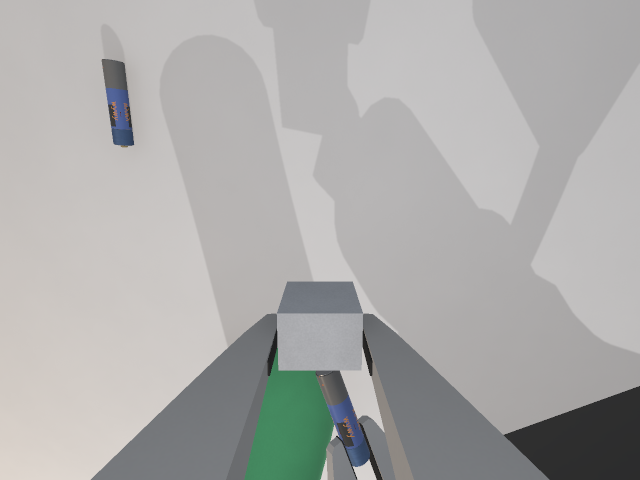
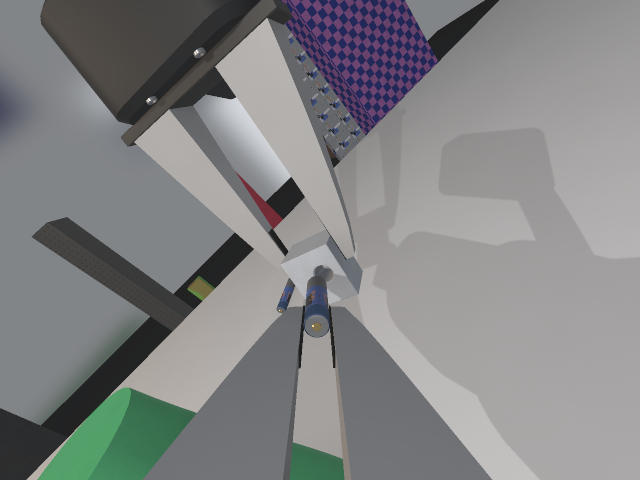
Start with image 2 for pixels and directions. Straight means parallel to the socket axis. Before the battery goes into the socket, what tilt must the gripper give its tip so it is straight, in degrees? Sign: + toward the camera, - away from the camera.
+19.5°
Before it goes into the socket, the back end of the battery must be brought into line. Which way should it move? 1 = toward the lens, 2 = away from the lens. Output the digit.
2
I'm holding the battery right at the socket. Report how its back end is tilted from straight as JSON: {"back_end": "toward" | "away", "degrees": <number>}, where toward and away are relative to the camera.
{"back_end": "toward", "degrees": 19.5}
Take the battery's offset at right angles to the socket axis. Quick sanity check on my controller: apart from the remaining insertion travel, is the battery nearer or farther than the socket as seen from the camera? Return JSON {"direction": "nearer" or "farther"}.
{"direction": "farther"}
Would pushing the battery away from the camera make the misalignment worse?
Yes
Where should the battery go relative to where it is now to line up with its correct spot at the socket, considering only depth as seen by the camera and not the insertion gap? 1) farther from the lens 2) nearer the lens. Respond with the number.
2
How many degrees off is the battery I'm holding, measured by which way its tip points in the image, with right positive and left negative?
-7.9°
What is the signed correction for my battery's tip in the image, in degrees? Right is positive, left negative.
7.9°
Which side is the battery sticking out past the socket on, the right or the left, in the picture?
left
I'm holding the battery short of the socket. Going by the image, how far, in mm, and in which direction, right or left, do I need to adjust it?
1.4 mm, right
